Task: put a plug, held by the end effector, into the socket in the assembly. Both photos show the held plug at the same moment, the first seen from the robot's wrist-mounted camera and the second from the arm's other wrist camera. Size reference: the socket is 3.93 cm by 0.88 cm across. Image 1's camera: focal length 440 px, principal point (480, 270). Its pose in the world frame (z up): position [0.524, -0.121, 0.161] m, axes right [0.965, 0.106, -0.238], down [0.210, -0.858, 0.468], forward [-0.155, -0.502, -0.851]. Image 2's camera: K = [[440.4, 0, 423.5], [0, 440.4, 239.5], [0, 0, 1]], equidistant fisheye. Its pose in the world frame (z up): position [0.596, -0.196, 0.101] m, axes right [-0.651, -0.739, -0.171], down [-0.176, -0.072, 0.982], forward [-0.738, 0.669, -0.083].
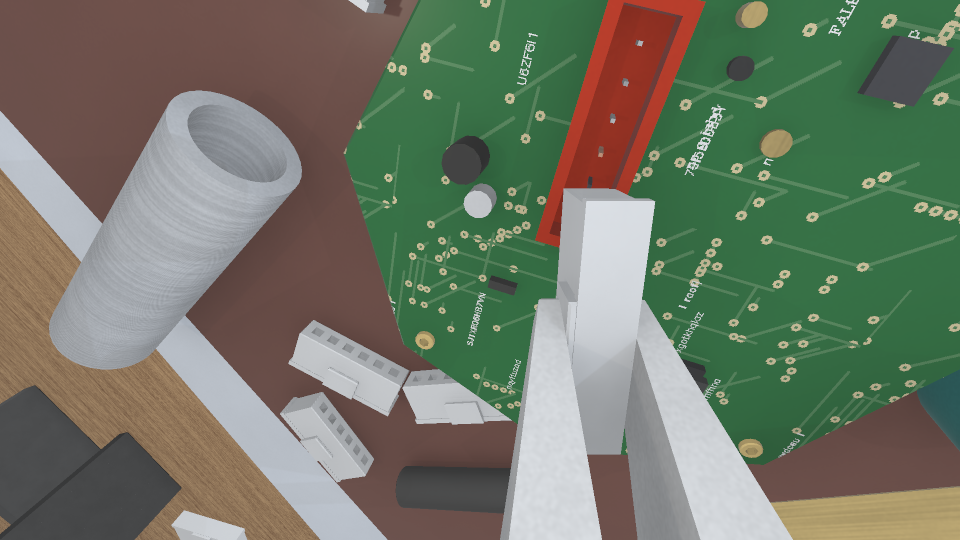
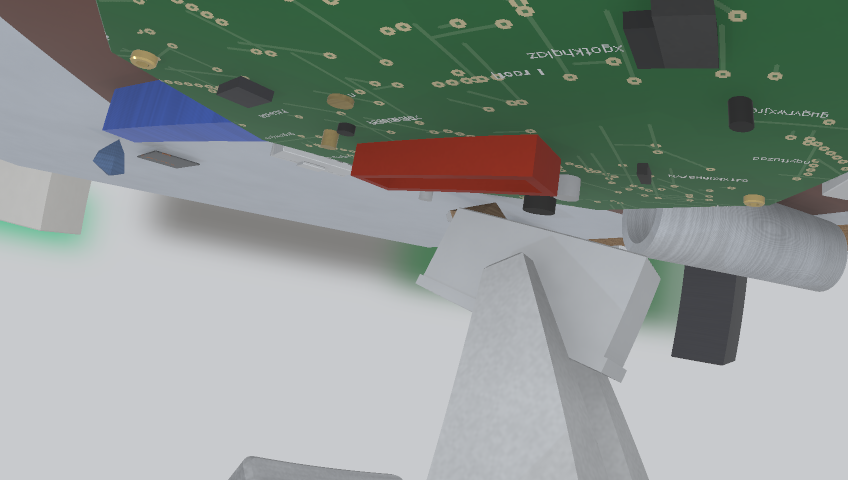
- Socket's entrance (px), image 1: (606, 140)
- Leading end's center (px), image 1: (579, 296)
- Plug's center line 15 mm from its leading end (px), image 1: (601, 334)
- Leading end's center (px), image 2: (550, 237)
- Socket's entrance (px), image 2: (446, 184)
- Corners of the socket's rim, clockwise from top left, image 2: (364, 178), (525, 180), (542, 193), (388, 188)
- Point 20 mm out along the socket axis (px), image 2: (429, 279)
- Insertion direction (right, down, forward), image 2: [0.17, -0.98, 0.08]
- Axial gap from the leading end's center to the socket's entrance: 9.7 mm
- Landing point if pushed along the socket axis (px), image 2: (557, 181)
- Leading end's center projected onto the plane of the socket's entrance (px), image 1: (581, 271)
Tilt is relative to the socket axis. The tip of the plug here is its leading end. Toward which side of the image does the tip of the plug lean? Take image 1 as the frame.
Left
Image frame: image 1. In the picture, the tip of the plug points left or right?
left
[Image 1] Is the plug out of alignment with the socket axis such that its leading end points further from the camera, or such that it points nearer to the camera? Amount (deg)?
Further, 9 degrees
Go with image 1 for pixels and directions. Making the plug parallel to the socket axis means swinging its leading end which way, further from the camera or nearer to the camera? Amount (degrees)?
Nearer, 9 degrees
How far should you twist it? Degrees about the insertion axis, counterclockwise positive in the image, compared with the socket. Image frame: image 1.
-13
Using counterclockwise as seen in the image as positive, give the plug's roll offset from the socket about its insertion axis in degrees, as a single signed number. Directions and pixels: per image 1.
13
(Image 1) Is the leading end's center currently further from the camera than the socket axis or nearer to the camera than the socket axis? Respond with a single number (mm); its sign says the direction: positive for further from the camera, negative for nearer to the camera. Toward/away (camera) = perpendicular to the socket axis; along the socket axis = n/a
25.7
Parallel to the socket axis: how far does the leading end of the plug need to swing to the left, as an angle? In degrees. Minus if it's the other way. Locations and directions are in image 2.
17
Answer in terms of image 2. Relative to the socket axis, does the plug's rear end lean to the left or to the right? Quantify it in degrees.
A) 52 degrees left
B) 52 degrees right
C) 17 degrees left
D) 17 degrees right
C
